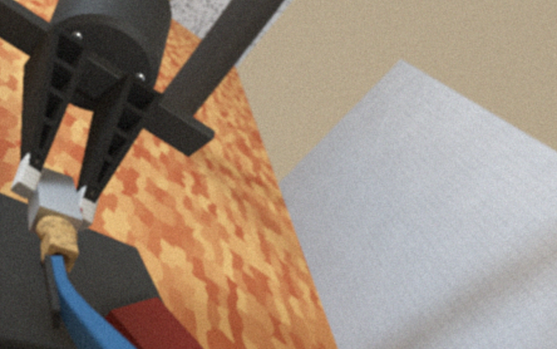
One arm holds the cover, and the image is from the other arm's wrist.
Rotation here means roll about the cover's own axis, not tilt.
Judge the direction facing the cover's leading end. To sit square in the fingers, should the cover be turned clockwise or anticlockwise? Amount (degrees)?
Clockwise, 11 degrees
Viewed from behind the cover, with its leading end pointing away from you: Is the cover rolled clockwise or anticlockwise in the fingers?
Clockwise
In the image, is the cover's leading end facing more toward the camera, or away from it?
Toward
